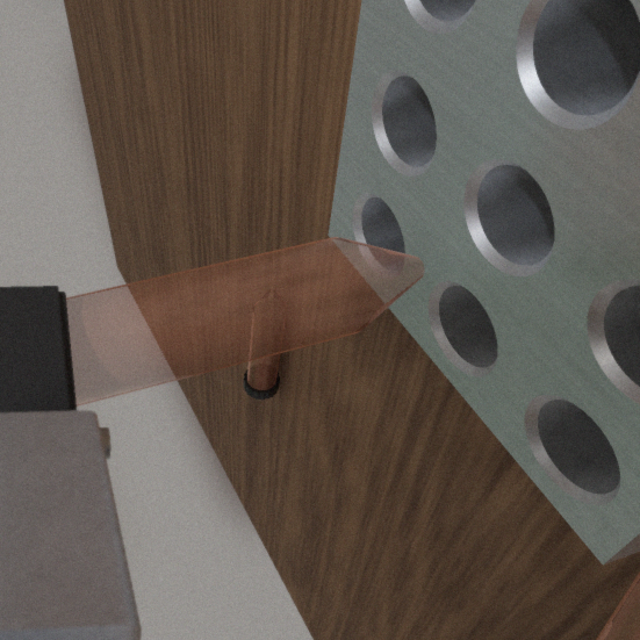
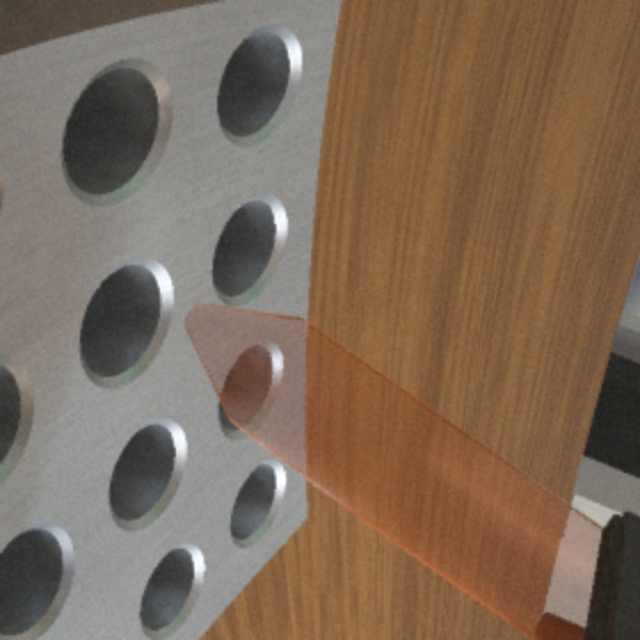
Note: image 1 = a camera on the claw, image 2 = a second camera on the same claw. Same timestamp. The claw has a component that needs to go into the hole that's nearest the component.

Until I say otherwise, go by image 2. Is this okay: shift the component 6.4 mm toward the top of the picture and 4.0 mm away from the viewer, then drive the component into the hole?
No. That move goes the wrong way. Swing the component's back end 12 deg toward the top of the picture and 7 deg toward the viewer, pivoting on its leading end. Shift the component 6.4 mm toward the bottom of the picture and 4.0 mm away from the viewer. Then push it straight in.

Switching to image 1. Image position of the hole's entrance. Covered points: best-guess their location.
(505, 219)

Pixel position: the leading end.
(415, 268)

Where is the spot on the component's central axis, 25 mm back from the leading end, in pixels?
(325, 290)

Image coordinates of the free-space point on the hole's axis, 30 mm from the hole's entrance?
(384, 264)

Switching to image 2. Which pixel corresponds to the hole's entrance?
(128, 323)

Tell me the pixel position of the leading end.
(194, 315)

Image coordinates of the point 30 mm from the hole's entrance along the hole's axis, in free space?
(228, 366)

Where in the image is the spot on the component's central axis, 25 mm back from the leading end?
(284, 383)

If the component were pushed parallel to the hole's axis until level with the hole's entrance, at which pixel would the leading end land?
(129, 289)

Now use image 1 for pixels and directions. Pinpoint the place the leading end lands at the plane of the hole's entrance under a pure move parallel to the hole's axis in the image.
(493, 239)

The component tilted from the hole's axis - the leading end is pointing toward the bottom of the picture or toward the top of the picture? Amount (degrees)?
Down, 6 deg

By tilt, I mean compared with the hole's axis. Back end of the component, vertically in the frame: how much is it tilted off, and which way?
6°, up
